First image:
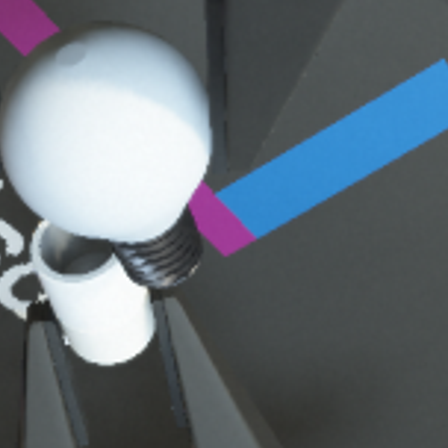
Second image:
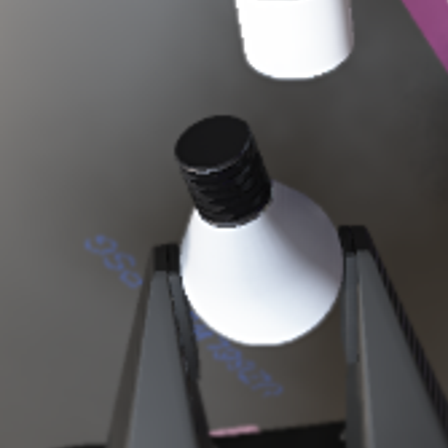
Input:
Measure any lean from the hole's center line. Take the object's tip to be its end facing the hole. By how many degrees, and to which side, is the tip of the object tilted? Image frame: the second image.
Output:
6° to the left
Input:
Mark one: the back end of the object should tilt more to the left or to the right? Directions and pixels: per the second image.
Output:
left
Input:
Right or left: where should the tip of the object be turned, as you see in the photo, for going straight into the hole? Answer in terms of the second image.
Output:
right
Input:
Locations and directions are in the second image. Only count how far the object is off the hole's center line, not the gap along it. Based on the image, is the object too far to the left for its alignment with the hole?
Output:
Yes
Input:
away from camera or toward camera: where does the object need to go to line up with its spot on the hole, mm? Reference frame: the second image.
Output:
away from camera, 8 mm
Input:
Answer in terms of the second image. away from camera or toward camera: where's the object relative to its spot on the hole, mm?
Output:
toward camera, 8 mm
